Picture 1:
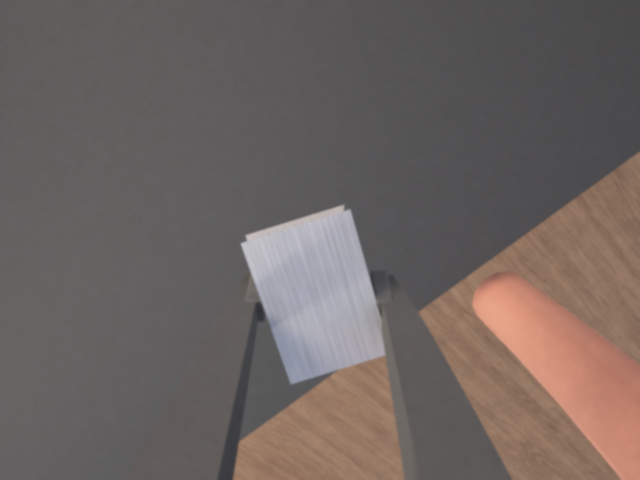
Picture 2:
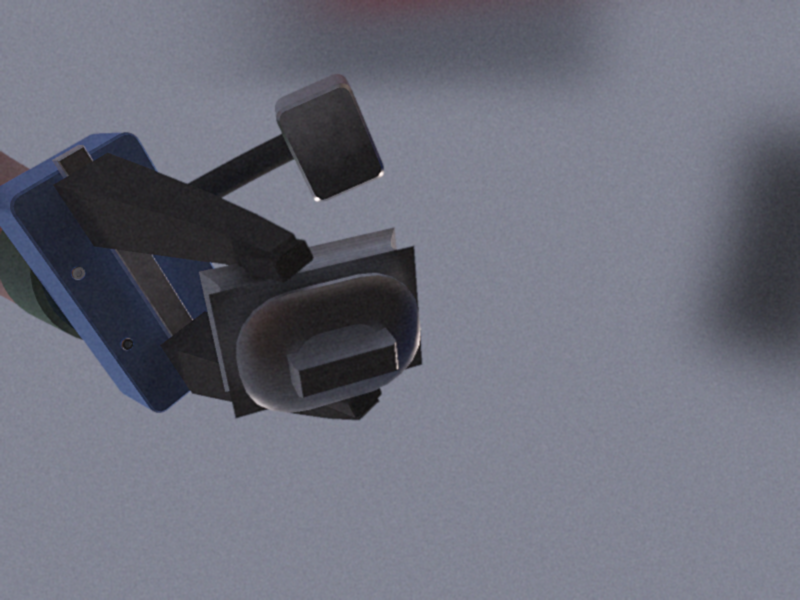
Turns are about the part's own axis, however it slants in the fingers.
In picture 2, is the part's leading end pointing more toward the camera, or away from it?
Toward
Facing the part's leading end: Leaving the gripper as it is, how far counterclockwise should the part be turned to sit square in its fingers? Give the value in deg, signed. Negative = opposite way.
16.8
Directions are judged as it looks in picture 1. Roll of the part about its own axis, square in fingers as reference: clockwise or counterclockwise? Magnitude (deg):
16.8 degrees counterclockwise
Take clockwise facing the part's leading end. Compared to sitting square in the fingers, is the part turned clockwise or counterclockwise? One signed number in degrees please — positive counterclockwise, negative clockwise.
-16.8
